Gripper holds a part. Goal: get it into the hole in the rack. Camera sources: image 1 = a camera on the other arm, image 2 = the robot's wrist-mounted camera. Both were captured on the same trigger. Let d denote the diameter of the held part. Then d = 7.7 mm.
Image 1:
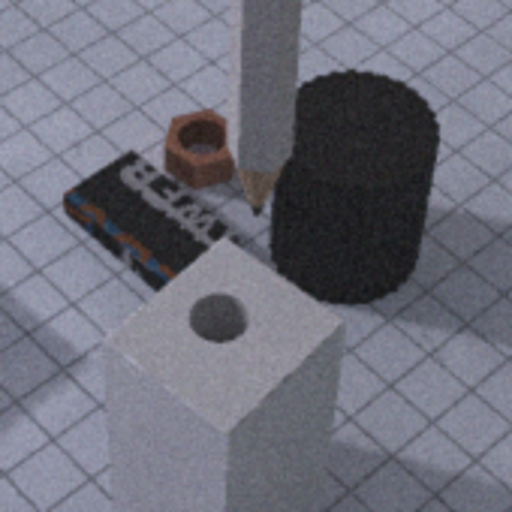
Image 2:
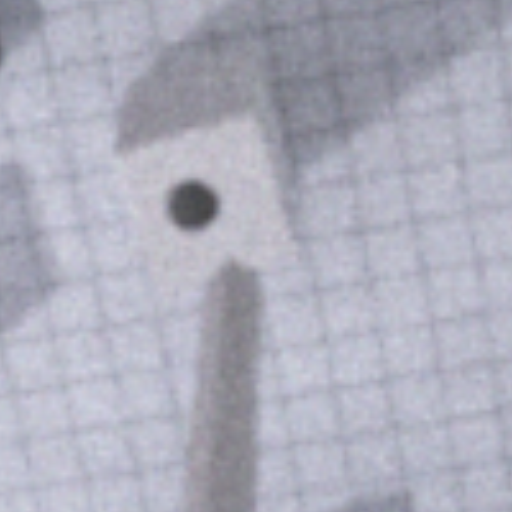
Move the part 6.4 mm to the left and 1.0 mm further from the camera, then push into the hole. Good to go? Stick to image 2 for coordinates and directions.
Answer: Yes. It's already straight, so go ahead.

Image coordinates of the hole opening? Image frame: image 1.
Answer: [219, 317]

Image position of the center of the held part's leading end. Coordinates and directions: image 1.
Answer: [256, 214]

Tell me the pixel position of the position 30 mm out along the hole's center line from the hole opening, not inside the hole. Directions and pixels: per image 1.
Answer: [224, 170]

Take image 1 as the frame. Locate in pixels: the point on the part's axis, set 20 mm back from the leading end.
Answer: [261, 96]

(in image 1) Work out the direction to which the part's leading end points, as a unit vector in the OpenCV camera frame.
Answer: [-0.05, 0.67, 0.74]

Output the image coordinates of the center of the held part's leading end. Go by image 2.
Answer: [234, 261]

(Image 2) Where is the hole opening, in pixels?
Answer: [192, 206]

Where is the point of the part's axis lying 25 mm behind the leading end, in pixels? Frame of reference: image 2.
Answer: [230, 326]

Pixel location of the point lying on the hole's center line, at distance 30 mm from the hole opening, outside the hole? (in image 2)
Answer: [187, 271]

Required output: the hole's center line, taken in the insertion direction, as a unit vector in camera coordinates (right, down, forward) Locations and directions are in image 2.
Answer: [0.02, -0.30, 0.95]

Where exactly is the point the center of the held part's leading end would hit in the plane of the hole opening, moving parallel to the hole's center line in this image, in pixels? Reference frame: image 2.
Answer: [235, 201]

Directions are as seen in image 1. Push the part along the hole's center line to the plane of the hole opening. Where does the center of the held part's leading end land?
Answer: [248, 348]

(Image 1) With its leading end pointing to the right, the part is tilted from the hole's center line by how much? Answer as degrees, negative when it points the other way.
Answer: 1
